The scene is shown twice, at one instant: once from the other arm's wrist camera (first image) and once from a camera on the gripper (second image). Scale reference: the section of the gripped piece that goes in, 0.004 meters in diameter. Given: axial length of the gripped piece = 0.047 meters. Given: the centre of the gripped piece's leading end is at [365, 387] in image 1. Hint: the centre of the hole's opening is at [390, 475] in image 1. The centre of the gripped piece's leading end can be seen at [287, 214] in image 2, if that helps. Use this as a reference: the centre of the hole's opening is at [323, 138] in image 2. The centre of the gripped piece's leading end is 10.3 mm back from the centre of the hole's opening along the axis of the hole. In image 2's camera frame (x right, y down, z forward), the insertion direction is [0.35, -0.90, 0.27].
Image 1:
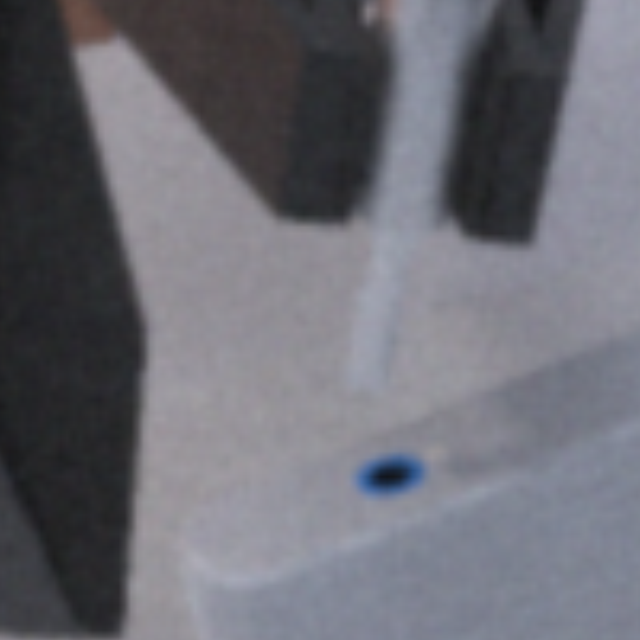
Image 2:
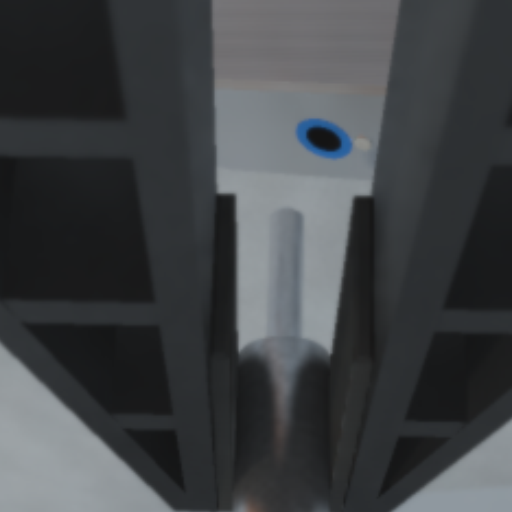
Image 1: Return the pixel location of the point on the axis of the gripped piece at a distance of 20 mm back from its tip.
[401, 187]
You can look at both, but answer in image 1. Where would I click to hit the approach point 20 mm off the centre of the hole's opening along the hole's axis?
[356, 290]
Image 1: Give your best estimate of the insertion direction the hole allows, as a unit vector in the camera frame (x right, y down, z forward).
[0.14, 0.79, 0.60]
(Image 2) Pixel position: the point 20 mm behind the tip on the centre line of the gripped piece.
[283, 374]
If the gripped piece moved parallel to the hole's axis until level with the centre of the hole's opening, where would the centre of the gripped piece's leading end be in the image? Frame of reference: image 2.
[316, 140]
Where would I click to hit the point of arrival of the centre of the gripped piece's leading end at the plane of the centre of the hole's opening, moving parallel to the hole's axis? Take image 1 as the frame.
[382, 481]
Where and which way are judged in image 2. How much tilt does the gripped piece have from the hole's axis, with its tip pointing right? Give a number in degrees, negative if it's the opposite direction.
-17.7
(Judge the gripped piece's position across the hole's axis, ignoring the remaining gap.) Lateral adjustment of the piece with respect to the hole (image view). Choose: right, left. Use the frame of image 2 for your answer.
Right
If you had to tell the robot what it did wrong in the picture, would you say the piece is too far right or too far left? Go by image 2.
I'd say it's too far left.
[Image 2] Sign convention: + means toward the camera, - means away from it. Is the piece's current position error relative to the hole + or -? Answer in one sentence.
The error is -.
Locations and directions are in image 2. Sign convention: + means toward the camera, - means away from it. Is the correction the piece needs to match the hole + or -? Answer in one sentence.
The correction is +.
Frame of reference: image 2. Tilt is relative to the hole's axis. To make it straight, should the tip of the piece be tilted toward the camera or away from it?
The tip should be tilted 4.9° toward the camera.
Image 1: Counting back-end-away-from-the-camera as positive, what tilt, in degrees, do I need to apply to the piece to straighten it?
-2.0 degrees
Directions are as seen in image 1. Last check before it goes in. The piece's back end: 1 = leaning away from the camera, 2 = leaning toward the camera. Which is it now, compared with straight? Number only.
1
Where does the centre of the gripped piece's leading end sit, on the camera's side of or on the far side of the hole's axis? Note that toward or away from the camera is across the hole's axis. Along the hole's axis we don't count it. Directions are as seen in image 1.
camera's side
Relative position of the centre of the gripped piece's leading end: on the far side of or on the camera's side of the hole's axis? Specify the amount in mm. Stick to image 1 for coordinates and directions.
0.6 mm to the camera's side
